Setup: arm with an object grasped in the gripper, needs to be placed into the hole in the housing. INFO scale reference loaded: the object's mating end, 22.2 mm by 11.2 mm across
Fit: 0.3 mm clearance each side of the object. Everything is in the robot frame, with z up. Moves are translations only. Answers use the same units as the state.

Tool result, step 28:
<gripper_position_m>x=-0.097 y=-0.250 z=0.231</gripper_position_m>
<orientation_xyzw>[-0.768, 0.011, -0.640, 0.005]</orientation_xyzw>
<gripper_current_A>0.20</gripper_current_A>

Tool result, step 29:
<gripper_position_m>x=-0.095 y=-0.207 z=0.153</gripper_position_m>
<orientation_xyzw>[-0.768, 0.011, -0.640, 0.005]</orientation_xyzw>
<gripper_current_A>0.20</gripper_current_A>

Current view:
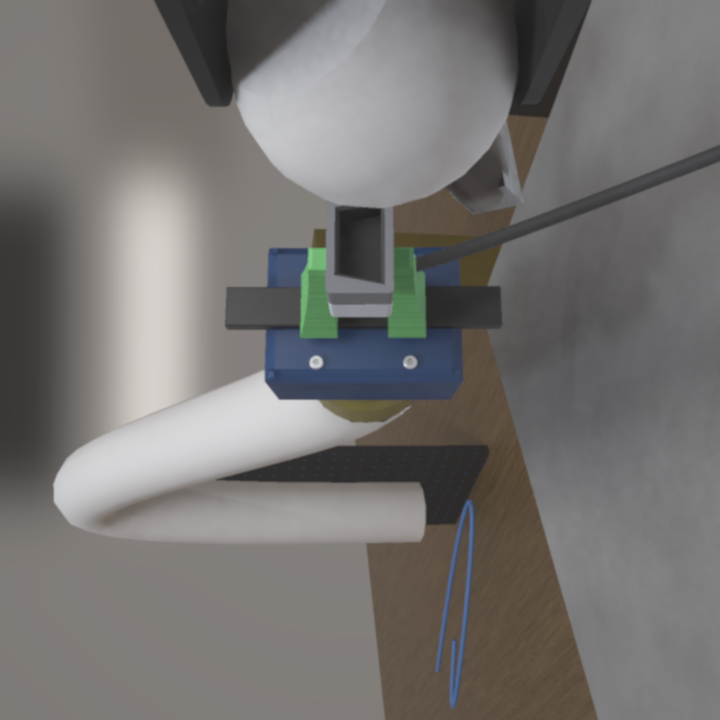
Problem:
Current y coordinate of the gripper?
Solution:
-0.207
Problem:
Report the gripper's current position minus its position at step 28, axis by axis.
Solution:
x=0.002 y=0.043 z=-0.078
